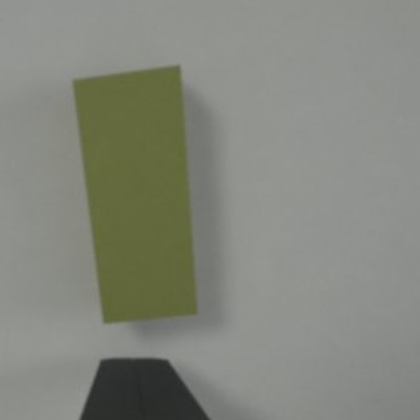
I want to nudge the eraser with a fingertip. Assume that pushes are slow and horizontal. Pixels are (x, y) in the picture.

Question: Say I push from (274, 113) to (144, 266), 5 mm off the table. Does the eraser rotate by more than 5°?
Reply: Yes
